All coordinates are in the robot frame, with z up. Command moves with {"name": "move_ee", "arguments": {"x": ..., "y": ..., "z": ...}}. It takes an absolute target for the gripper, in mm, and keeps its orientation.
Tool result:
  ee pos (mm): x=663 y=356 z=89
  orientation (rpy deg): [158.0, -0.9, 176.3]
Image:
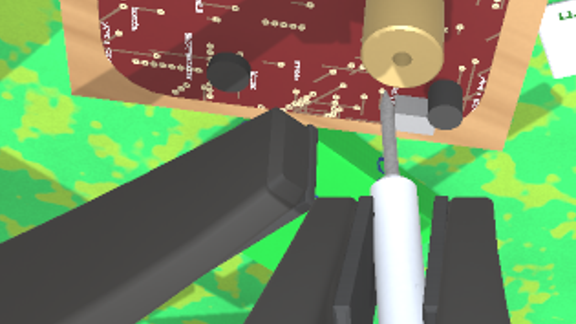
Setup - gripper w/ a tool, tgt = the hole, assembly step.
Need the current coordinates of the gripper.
x=663 y=356 z=89
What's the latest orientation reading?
[158.0, -0.9, 176.3]
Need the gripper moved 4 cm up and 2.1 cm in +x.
{"name": "move_ee", "arguments": {"x": 684, "y": 356, "z": 129}}
